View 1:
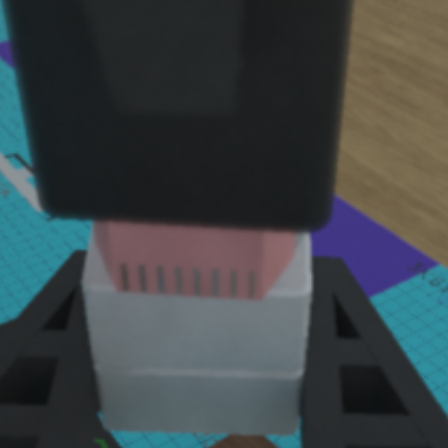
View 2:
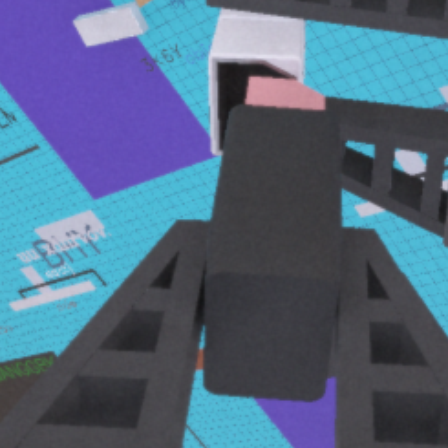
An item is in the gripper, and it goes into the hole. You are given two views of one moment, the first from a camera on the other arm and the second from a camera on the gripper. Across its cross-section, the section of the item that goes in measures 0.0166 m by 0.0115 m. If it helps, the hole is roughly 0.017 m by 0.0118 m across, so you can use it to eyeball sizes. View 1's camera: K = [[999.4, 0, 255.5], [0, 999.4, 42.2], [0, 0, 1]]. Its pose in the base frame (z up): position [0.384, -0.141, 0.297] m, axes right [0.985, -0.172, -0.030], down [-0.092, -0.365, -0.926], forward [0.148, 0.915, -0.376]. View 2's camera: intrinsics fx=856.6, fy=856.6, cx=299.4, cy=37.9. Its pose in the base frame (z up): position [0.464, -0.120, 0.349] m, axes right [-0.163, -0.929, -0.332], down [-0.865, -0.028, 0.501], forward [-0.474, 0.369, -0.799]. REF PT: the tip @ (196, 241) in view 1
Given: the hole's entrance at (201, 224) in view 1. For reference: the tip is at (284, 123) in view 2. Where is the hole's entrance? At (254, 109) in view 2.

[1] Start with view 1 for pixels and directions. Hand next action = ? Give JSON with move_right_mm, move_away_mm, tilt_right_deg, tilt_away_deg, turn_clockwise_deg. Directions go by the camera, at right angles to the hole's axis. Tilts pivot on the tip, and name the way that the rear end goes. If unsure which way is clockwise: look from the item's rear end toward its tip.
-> {"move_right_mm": 0.4, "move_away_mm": 4.9, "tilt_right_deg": 0, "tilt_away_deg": 1, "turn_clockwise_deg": -3}
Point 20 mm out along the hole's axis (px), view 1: (198, 55)
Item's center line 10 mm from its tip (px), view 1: (193, 159)
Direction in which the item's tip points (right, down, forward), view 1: [-0.02, 0.77, 0.64]
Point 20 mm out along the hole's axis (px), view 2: (242, 189)
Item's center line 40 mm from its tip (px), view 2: (268, 325)
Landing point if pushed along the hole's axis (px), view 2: (285, 110)
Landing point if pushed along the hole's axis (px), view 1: (197, 268)
